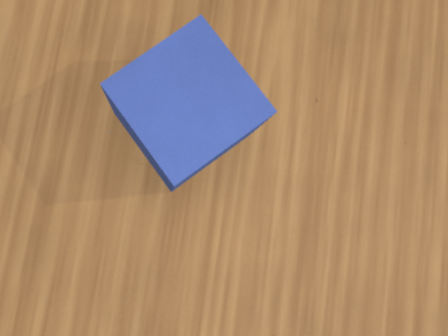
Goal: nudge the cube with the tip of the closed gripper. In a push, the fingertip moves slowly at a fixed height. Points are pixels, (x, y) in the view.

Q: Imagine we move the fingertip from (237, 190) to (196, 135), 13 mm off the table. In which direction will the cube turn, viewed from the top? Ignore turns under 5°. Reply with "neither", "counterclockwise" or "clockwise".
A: neither
